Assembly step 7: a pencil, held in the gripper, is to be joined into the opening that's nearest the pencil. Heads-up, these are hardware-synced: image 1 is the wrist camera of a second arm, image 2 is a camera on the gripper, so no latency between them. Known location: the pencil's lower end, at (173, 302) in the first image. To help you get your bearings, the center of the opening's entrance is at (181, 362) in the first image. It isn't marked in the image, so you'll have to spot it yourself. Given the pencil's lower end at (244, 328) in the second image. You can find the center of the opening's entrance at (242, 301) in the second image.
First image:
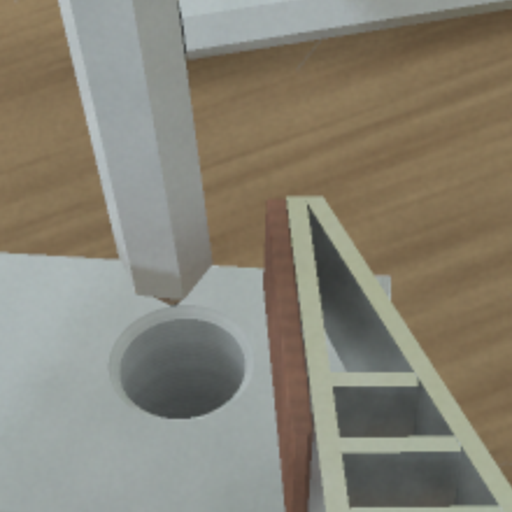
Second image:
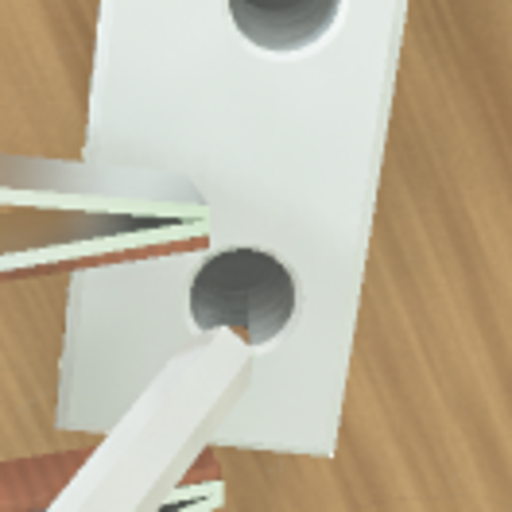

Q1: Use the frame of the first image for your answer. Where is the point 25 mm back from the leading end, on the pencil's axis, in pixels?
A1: (151, 181)

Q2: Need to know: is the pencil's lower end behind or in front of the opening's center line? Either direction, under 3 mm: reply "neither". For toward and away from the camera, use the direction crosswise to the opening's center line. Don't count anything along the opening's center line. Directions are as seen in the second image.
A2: neither

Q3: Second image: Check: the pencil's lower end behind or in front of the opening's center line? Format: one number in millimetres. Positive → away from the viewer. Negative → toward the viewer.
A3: 0.0

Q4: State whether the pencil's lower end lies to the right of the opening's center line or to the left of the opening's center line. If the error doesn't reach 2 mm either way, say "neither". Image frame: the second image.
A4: neither

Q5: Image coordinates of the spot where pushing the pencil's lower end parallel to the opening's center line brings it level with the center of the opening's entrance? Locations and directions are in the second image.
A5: (242, 301)

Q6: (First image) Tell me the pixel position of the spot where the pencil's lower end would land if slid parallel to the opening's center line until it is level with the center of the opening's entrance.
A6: (181, 362)

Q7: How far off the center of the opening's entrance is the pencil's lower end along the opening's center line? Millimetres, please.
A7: 8.6 mm

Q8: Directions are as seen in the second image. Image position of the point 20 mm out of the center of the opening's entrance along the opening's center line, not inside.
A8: (248, 366)

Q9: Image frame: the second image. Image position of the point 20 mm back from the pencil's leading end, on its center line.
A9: (190, 398)

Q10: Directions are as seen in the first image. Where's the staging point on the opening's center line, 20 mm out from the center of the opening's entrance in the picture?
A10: (162, 215)

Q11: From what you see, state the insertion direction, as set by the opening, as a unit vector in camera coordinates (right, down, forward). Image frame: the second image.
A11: [0.11, -0.42, 0.90]

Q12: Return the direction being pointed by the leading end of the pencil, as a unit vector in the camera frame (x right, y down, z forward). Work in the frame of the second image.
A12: [0.40, -0.42, 0.81]
